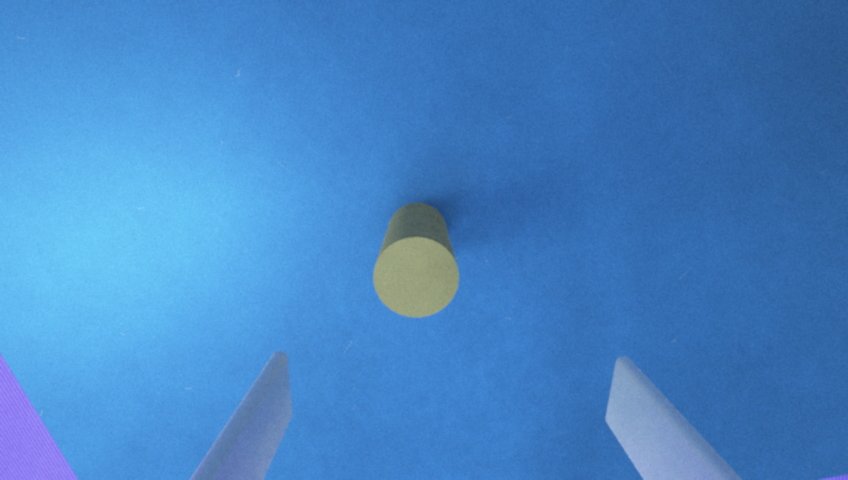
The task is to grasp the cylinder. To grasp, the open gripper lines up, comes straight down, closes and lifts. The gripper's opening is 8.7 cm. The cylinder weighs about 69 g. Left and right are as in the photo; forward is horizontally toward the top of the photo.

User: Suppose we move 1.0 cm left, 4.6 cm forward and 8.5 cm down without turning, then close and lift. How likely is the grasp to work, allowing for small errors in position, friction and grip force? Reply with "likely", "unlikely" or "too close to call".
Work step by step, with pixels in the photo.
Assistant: Open fingertips: [320, 177] and [512, 181]
Their height above the table: 5.0 cm
Way in: clear.
Between the pads: nothing. They close 0.9 cm to the side of it.
Answer: unlikely

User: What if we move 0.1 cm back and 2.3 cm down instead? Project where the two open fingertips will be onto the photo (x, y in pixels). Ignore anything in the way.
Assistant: [313, 342] and [576, 346]

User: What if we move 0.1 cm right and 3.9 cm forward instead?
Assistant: [280, 247] and [634, 254]

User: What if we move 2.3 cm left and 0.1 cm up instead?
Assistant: [203, 387] and [527, 392]

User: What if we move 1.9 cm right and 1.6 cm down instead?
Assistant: [369, 351] and [645, 355]

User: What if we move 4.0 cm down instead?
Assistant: [326, 316] and [557, 319]

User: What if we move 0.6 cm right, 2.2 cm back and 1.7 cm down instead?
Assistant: [333, 409] and [594, 413]

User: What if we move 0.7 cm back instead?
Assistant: [293, 405] and [606, 409]

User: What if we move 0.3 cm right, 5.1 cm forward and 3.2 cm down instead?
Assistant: [318, 182] and [592, 188]
